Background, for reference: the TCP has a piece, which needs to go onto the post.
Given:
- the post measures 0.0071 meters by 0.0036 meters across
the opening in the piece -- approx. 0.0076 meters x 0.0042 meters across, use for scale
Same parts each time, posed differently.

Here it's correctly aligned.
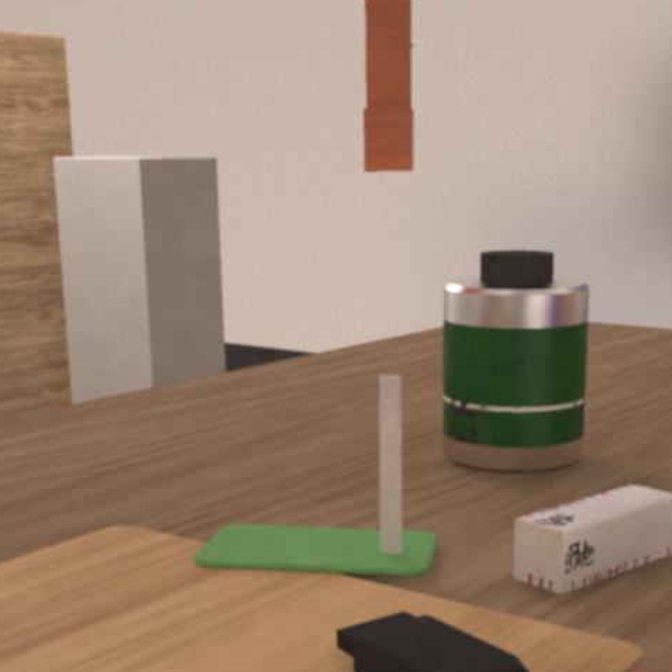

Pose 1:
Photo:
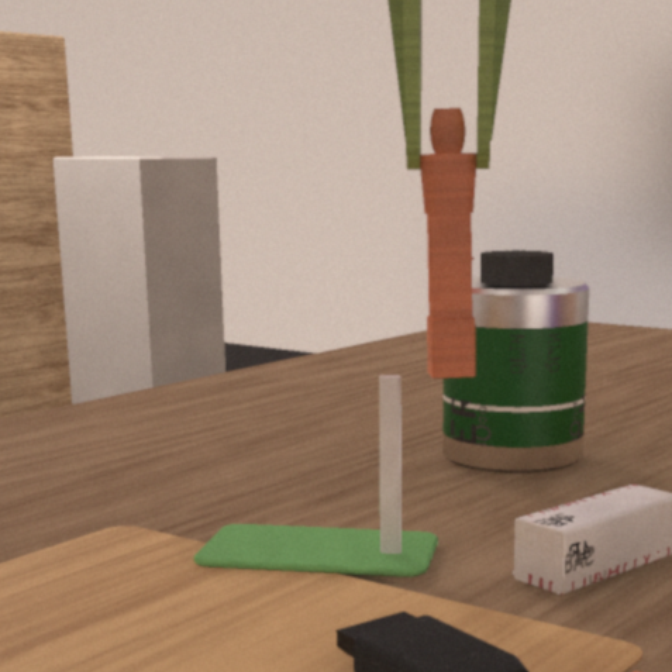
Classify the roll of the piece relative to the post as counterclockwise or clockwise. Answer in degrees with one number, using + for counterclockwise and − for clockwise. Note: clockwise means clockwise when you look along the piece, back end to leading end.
16

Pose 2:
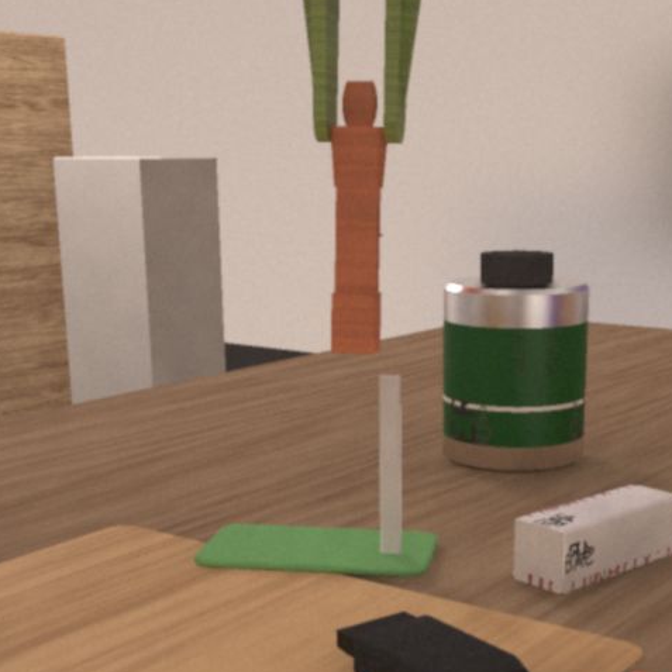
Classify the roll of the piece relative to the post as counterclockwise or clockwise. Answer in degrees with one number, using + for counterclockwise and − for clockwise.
-2

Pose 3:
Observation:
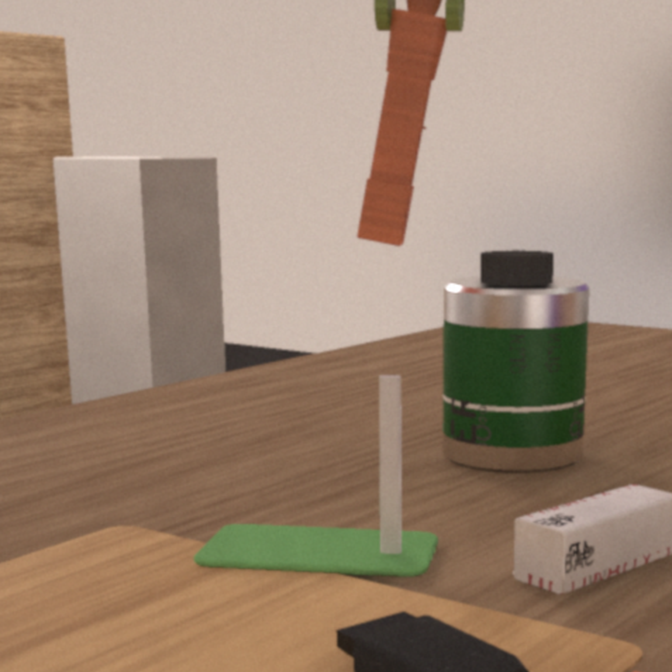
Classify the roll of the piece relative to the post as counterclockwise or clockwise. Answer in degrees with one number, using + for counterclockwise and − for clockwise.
1

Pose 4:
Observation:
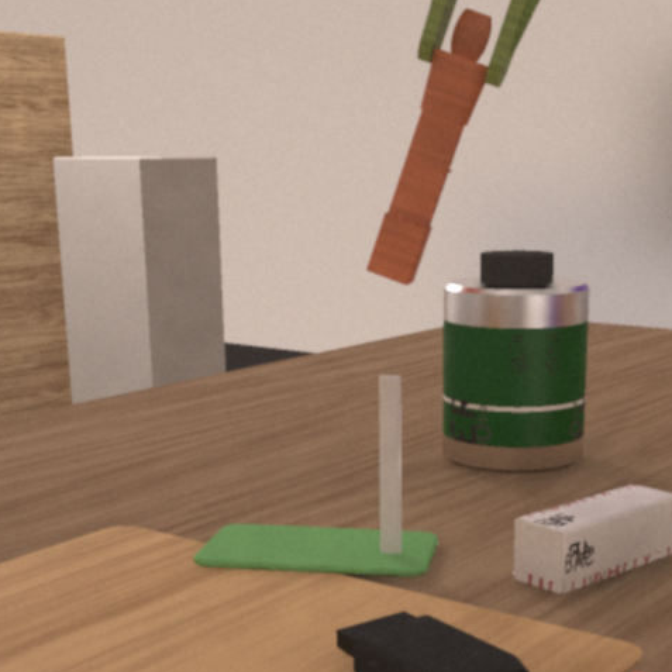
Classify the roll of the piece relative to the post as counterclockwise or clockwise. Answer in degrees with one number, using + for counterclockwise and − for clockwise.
-3

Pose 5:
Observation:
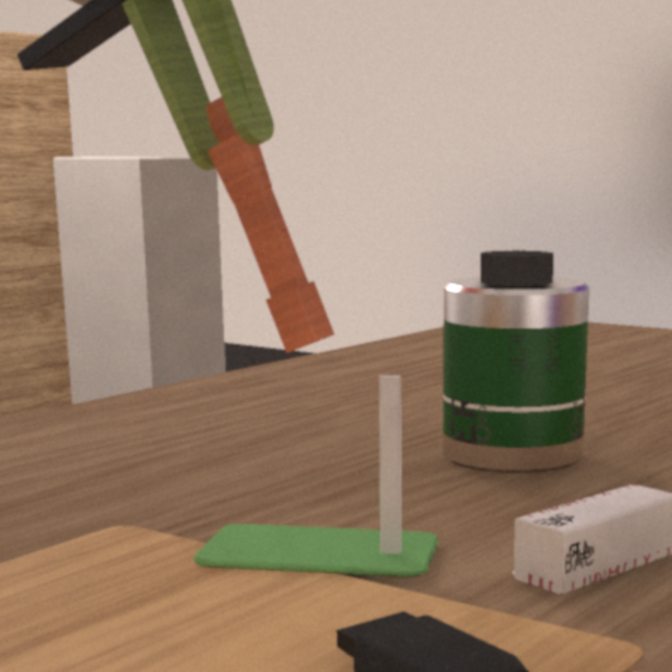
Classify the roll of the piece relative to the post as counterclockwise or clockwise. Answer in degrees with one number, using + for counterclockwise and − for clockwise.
-25

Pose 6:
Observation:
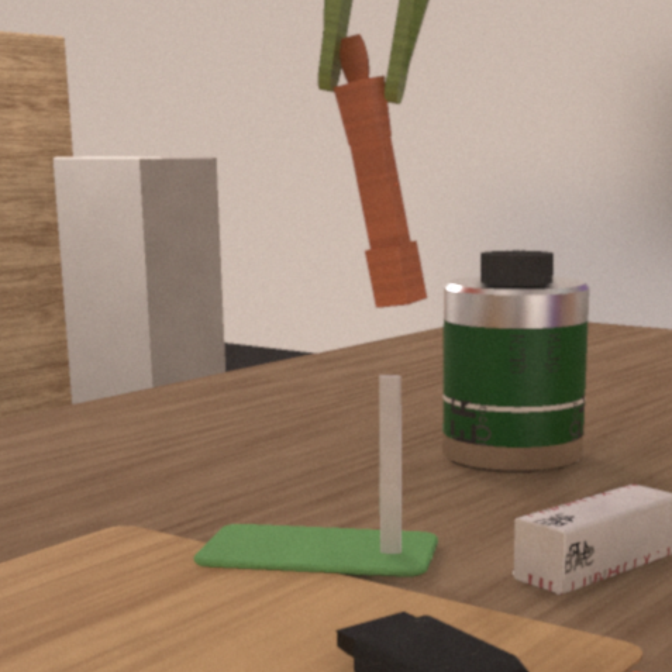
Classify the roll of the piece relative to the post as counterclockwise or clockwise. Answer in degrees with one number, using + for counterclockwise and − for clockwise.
-31
